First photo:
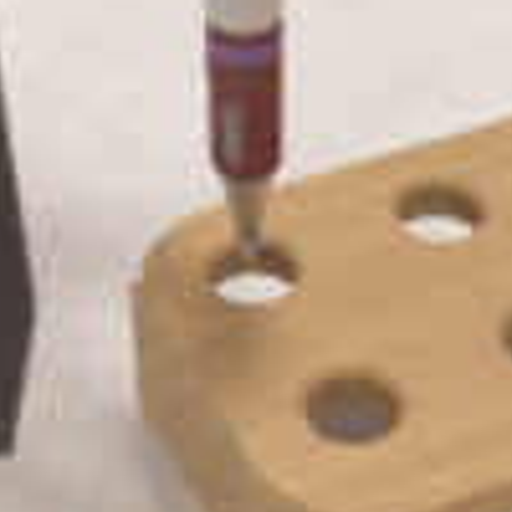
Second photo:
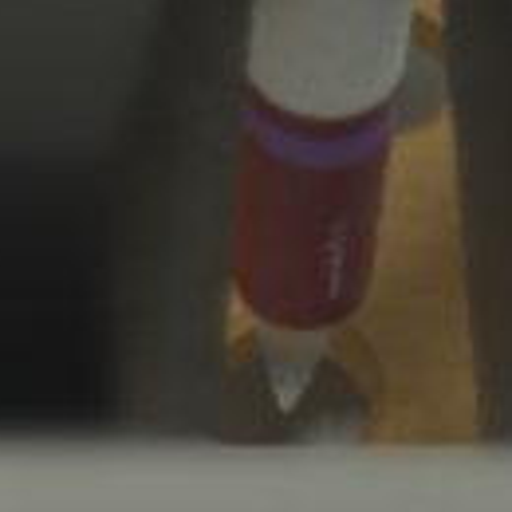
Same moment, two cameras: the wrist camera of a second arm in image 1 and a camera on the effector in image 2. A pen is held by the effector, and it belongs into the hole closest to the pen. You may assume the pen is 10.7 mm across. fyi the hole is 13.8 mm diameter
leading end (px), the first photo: [248, 260]
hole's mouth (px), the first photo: [253, 266]
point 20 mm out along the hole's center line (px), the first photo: [251, 160]
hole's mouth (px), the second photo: [287, 392]
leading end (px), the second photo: [286, 405]
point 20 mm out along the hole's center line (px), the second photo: [279, 292]
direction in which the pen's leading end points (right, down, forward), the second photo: [-0.01, 0.63, 0.78]
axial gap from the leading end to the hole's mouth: 0 mm
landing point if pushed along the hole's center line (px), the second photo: [286, 406]
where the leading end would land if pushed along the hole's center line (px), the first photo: [248, 262]
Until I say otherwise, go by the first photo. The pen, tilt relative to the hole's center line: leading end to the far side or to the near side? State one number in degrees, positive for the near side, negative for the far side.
-7
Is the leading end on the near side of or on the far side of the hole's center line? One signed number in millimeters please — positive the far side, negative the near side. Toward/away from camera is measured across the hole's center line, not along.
1
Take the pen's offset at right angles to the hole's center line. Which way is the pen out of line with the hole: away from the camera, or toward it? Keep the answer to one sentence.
It is out of line away from the camera.
